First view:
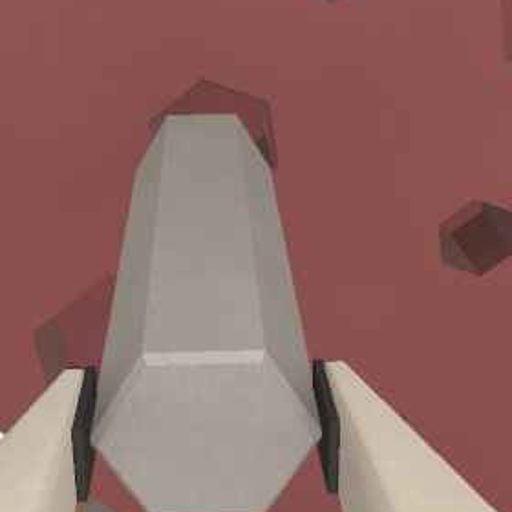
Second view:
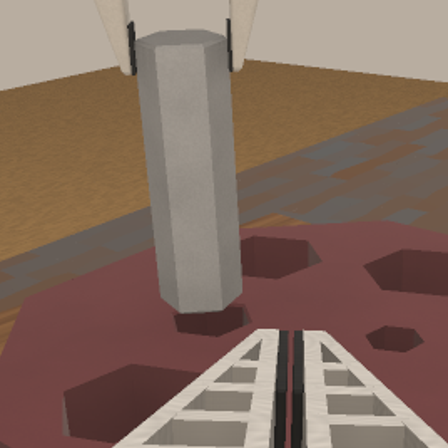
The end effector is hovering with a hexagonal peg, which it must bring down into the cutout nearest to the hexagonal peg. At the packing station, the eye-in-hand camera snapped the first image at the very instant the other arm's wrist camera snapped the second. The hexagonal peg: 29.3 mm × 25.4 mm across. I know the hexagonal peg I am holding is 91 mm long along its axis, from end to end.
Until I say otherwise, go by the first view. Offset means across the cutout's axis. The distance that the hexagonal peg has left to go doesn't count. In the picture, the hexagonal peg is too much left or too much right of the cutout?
Too much left
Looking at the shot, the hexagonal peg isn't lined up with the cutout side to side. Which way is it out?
Left
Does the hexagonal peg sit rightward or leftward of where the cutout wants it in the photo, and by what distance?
Leftward, 3 mm
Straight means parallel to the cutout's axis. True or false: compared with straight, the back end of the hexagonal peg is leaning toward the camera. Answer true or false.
false
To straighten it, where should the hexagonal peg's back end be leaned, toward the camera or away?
It should be leaned toward the camera.
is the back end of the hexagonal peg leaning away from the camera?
yes
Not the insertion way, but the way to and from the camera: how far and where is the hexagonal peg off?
2 mm too far from the camera
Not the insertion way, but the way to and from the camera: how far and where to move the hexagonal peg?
2 mm closer to the camera
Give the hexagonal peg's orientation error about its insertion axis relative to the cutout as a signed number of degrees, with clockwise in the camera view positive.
-22°
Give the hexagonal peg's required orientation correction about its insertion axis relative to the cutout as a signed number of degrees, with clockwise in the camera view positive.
22°
